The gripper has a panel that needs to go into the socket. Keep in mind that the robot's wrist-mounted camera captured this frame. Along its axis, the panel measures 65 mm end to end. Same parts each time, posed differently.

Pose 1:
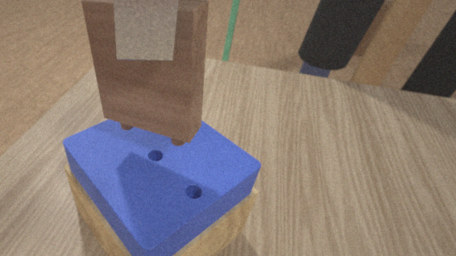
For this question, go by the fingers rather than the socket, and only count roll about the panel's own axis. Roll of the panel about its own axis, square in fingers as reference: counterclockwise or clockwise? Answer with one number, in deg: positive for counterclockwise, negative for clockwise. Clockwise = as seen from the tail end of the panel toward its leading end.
-29
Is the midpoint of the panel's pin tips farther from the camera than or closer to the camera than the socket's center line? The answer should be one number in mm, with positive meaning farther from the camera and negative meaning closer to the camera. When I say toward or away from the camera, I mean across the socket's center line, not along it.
12
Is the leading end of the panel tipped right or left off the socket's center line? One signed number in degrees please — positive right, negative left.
4
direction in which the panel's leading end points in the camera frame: [0.05, 0.80, 0.60]

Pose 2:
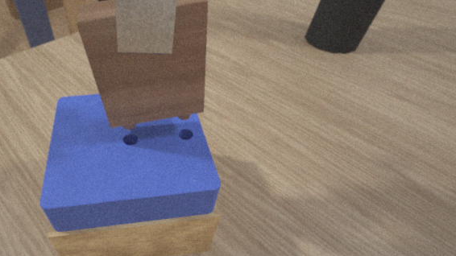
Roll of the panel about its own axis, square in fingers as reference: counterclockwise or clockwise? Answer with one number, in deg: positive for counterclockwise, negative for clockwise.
7
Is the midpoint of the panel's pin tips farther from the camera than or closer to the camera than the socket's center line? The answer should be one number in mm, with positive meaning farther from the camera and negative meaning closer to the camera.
6
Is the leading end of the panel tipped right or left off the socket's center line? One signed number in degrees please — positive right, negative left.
6
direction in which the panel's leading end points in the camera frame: [0.10, 0.66, 0.74]

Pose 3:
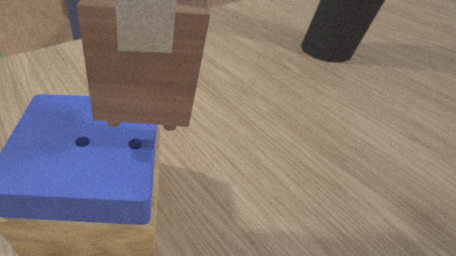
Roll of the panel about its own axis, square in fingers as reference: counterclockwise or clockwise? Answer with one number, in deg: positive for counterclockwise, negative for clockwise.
-3
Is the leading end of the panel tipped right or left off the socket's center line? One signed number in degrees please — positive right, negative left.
-3
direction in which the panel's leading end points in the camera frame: [-0.05, 0.71, 0.71]

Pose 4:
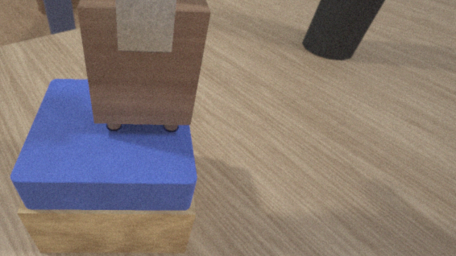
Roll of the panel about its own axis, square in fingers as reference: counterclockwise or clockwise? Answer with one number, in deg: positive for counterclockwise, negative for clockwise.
0
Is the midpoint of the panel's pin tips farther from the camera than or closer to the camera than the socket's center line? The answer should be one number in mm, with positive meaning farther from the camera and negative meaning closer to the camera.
0
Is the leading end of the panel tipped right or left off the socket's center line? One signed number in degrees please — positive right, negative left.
0
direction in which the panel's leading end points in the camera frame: [-0.04, 0.71, 0.70]

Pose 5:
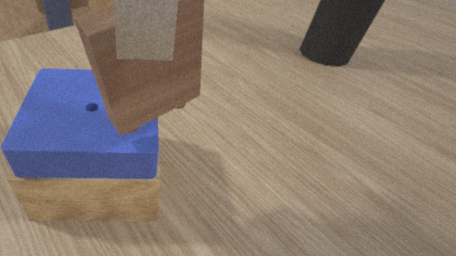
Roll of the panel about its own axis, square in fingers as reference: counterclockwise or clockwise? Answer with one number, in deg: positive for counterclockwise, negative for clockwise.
28
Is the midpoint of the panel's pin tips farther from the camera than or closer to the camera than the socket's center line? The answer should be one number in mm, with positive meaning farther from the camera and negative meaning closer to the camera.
-20
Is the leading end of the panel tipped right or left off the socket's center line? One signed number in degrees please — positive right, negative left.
8
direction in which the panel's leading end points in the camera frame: [0.09, 0.61, 0.79]

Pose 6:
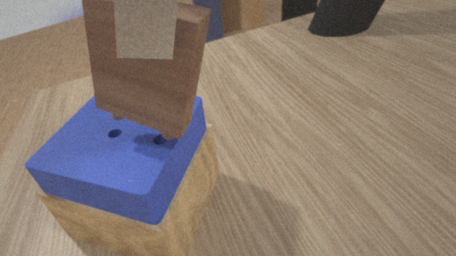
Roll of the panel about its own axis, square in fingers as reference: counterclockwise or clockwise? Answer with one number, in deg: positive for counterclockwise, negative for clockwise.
-27
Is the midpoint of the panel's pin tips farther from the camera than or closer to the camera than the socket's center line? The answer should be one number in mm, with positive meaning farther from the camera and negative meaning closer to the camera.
-4
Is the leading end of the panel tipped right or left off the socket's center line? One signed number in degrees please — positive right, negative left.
-14
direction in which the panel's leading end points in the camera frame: [-0.04, 0.71, 0.70]

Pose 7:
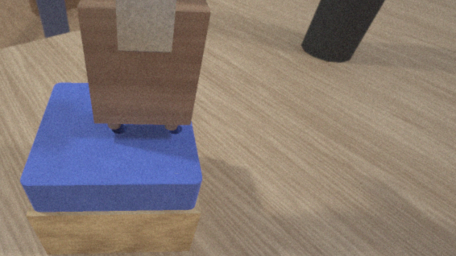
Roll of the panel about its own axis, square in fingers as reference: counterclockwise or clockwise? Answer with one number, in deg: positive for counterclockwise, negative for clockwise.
0
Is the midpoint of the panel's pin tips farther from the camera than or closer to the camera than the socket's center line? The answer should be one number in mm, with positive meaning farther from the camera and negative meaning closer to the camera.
-2
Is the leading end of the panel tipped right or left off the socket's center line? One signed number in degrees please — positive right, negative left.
0
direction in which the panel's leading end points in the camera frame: [-0.04, 0.71, 0.70]

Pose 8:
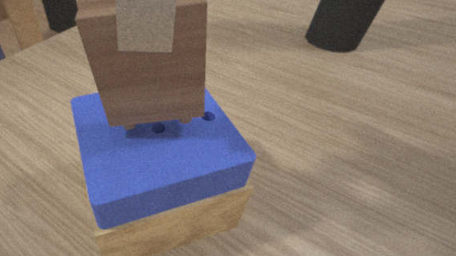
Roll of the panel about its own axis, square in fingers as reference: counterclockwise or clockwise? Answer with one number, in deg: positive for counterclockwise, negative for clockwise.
2
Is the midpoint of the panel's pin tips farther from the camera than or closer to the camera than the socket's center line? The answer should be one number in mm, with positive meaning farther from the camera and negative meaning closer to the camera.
-6
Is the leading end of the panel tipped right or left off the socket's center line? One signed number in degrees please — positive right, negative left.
6
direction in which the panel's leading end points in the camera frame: [0.11, 0.68, 0.72]
